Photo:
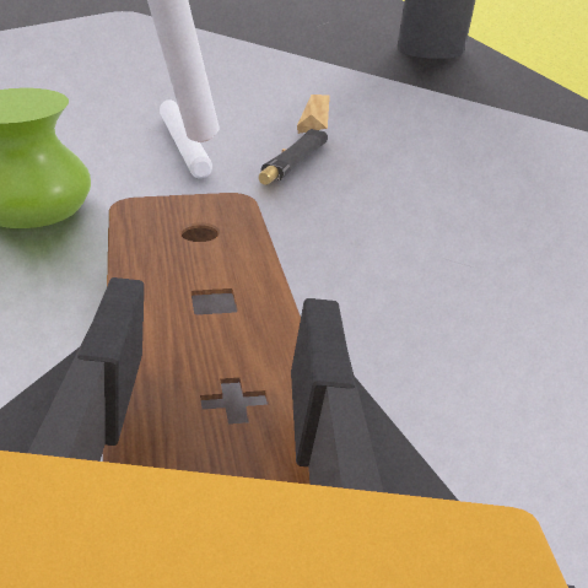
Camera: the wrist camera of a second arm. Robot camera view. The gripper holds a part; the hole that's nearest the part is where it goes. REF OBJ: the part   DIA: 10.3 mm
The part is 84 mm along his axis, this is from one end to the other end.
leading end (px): (204,135)
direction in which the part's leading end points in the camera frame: [0.22, 0.61, 0.76]
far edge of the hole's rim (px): (199,223)
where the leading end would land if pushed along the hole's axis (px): (204,222)
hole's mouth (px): (199,232)
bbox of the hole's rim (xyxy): [181, 223, 218, 241]
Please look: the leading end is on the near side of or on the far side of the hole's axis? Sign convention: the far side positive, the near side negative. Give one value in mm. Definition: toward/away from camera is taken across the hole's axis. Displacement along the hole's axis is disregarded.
+7
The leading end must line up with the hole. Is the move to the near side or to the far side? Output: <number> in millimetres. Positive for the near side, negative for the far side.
+7
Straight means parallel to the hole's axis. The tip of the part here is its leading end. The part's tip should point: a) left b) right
a
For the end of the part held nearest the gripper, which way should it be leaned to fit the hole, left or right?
right
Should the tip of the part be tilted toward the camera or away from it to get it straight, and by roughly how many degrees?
Toward the camera, 14°
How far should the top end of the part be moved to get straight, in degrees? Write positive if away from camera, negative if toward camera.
+14°
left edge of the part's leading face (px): (193,137)
